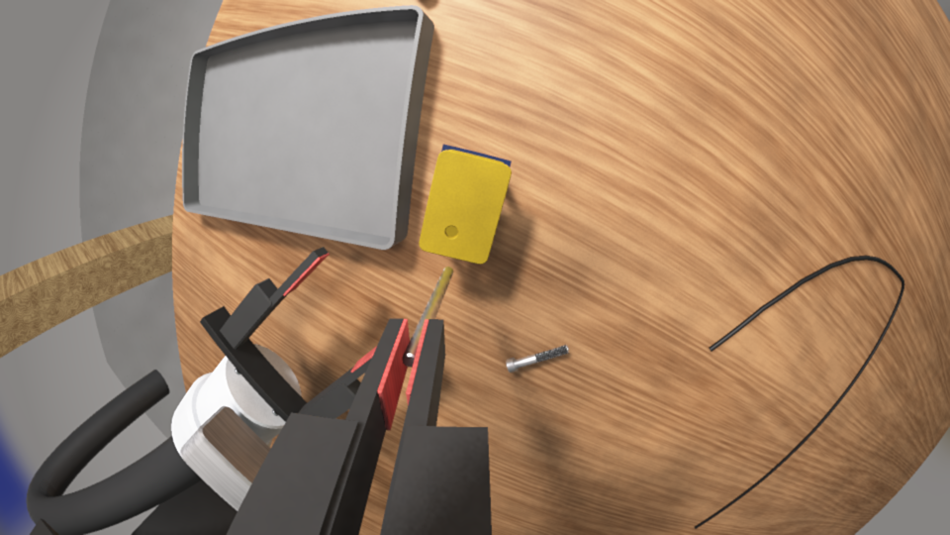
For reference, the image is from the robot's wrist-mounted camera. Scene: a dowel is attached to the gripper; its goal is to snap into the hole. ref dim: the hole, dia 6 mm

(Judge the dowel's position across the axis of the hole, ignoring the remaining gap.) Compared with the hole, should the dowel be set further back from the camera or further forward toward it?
Further forward
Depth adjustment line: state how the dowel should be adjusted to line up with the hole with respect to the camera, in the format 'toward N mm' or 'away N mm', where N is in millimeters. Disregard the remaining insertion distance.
toward 13 mm
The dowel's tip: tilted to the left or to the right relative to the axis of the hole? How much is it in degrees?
5° right
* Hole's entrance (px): (451, 232)
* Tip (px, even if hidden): (448, 271)
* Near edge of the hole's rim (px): (452, 226)
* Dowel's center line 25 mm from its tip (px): (438, 294)
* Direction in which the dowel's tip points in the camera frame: [0.08, -0.36, 0.93]
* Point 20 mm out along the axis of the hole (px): (448, 244)
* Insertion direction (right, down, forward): [0.00, -0.37, 0.93]
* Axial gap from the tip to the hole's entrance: 17 mm
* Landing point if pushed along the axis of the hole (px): (451, 258)
